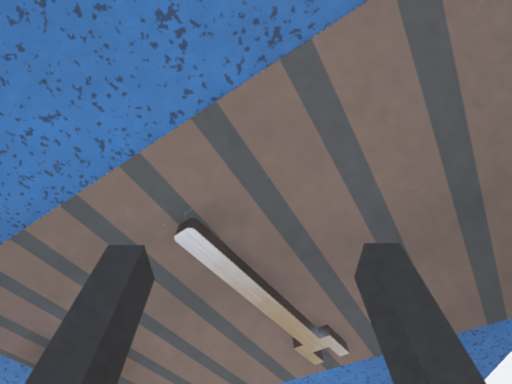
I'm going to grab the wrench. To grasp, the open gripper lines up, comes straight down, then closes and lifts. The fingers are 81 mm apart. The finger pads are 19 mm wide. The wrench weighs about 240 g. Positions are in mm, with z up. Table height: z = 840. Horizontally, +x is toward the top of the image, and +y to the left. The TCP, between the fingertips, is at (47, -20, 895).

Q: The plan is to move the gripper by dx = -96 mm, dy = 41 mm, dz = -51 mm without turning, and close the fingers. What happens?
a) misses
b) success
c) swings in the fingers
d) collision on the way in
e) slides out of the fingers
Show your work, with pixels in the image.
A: Open fingertips: (144, 298) and (254, 297)
Their height above the table: 4 mm
Way in: a finger hits the wrench at (271, 296).
Answer: d
